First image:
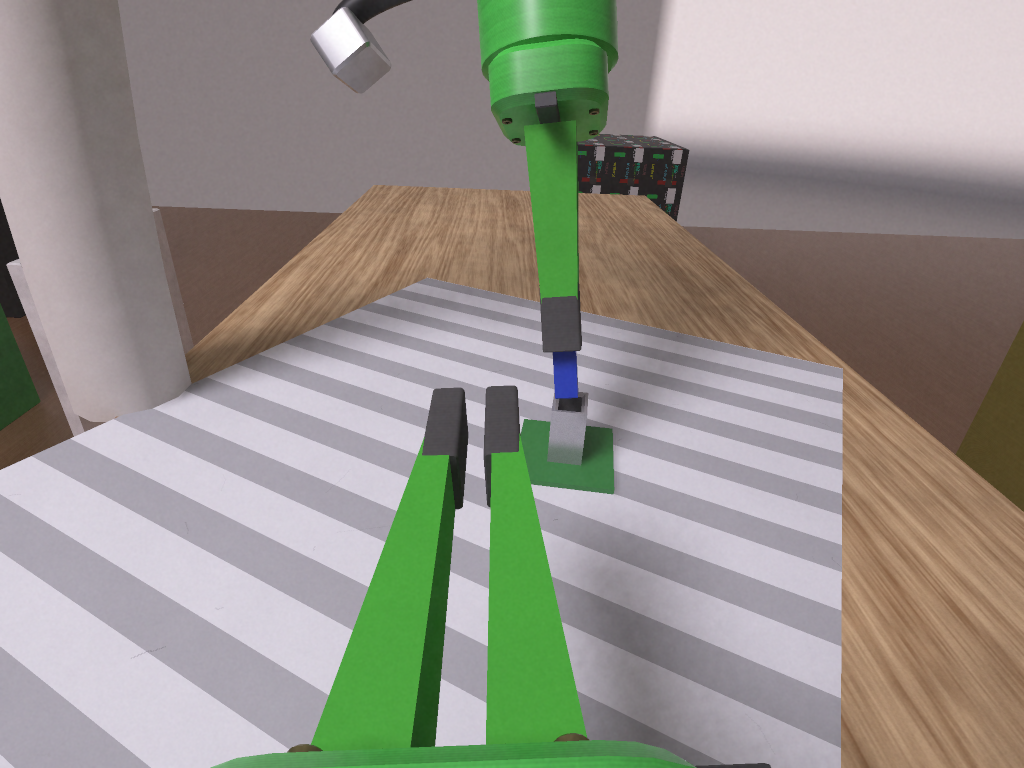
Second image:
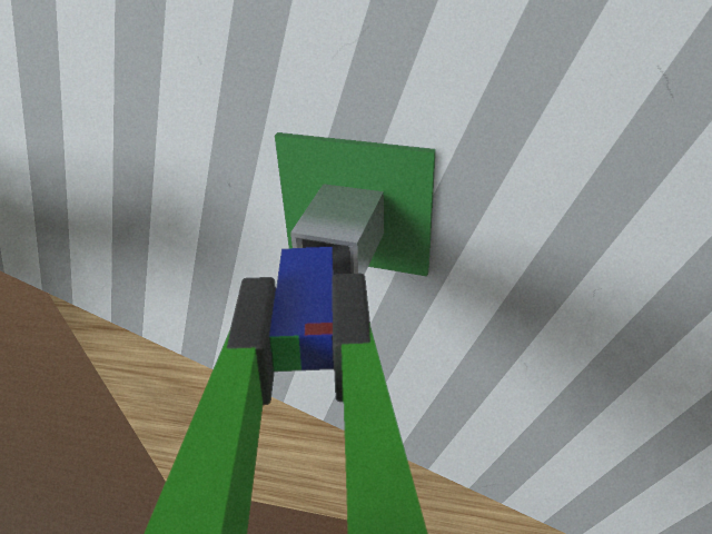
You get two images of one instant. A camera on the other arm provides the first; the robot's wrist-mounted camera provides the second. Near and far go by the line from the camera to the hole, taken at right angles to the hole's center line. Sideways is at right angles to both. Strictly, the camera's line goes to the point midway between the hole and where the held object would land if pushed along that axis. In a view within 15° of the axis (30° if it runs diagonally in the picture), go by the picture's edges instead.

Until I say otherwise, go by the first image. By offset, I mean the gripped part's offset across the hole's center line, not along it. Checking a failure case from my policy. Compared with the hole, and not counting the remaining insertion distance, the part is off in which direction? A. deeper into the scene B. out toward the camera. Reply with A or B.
B
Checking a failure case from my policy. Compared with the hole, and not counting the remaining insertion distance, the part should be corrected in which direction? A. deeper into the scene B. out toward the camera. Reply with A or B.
A
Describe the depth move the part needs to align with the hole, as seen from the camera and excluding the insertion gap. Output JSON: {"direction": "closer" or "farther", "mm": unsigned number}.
{"direction": "farther", "mm": 4}
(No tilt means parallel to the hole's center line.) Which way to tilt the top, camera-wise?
Toward the camera.
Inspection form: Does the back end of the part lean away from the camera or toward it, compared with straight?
The back end leans 19.8° away from the camera.
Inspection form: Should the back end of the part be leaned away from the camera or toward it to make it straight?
The back end should be leaned 19.8° toward the camera.
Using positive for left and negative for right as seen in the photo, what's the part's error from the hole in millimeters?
+2 mm
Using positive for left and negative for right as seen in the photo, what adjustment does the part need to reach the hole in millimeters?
-2 mm
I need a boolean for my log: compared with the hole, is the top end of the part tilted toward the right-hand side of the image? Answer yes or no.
no
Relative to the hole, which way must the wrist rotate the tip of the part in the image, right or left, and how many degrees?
Left, 8.6 degrees
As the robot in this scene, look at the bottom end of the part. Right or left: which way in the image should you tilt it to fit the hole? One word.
left
